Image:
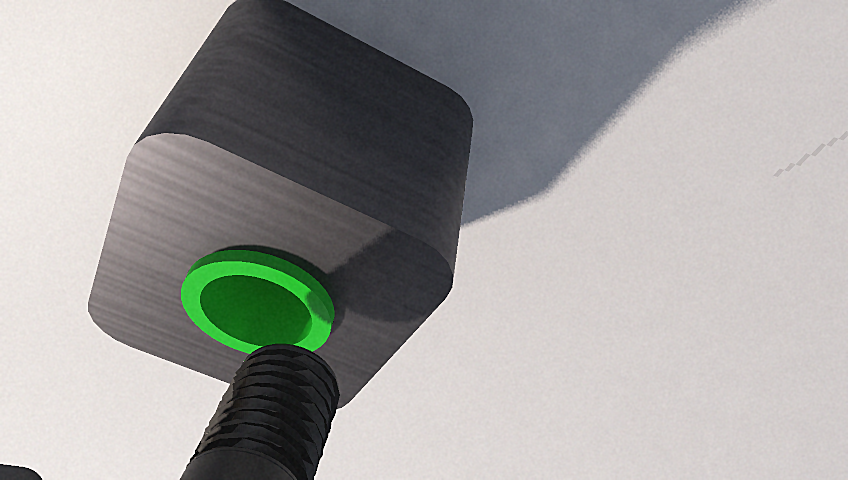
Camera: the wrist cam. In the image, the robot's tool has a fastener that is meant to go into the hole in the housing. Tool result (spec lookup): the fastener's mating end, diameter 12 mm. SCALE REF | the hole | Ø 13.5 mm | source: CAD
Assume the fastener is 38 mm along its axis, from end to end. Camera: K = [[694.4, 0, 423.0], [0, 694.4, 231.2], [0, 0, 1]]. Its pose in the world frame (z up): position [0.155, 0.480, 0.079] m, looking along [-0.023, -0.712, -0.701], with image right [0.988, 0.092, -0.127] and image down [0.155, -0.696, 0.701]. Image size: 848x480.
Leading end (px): (289, 383)
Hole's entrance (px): (256, 313)
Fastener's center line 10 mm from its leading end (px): (263, 447)
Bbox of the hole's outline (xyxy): [200, 275, 312, 347]
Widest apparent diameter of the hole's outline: 116 px
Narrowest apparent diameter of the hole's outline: 66 px
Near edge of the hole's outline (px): (265, 279)
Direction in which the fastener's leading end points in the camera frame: [0.09, -0.44, 0.89]
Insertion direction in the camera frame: [0.13, -0.70, 0.70]
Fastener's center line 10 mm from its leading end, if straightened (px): (264, 466)
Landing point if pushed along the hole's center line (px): (305, 332)
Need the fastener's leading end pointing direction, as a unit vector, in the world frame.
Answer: [0.00, -0.32, -0.95]
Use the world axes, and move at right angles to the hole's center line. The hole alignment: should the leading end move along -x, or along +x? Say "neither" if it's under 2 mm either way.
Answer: -x
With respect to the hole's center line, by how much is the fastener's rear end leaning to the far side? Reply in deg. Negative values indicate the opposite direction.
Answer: -18
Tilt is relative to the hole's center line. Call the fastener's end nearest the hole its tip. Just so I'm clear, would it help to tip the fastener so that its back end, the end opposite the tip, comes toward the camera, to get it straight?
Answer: No
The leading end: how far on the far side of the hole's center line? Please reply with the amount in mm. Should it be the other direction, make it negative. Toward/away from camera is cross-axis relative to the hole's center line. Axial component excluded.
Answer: 0.9
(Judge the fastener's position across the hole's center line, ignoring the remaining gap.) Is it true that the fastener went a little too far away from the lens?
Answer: Yes
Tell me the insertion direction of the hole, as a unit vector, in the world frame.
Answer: [0.00, 0.00, -1.00]
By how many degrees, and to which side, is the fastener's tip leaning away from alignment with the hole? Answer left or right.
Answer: 5 degrees, right
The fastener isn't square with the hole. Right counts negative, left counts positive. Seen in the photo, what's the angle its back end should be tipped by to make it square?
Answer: -5°
